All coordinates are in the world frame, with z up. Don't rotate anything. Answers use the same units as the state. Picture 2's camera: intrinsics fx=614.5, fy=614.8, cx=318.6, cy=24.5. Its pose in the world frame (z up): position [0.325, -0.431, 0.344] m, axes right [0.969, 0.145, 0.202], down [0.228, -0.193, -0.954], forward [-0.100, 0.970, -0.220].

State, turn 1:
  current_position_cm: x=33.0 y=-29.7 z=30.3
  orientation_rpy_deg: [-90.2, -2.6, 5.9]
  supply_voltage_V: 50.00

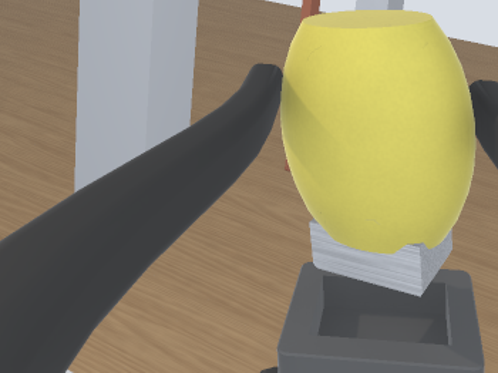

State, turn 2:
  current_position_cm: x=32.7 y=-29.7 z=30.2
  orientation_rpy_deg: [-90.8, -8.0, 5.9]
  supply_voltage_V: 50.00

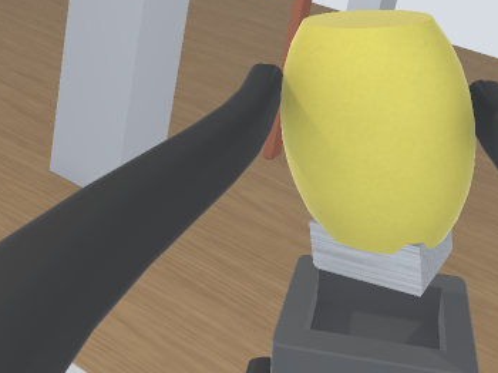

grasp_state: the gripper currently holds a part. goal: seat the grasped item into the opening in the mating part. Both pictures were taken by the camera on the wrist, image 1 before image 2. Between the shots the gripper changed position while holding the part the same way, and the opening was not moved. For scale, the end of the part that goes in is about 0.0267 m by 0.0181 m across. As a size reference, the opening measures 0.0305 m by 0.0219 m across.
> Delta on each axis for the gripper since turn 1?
x=-0.3 y=0.0 z=-0.1
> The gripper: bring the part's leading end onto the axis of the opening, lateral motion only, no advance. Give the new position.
x=32.7 y=-29.9 z=30.2
